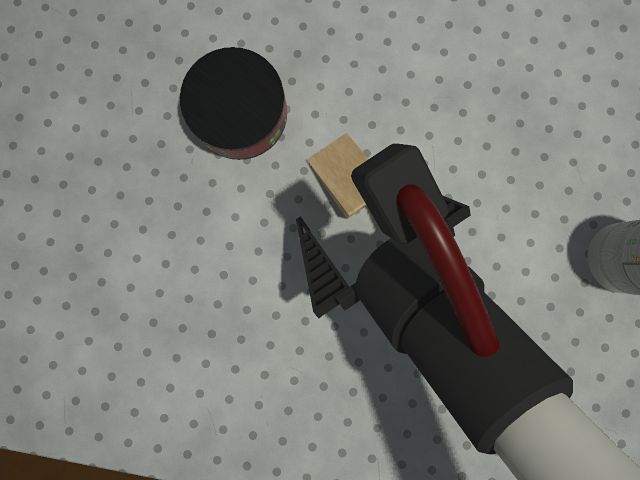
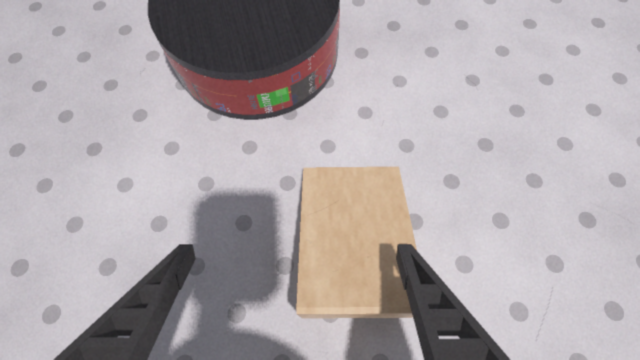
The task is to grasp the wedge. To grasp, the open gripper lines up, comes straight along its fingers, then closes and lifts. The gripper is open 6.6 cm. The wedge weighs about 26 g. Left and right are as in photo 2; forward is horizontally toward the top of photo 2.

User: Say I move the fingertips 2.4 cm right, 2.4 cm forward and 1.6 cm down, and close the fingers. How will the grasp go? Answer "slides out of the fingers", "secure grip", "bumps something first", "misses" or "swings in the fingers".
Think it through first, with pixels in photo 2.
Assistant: Open fingertips: (275, 197) and (445, 197)
Their height above the table: 1.8 cm
Way in: clear.
Between the pads: nothing. They close 0.4 cm to the side of it.
Answer: misses
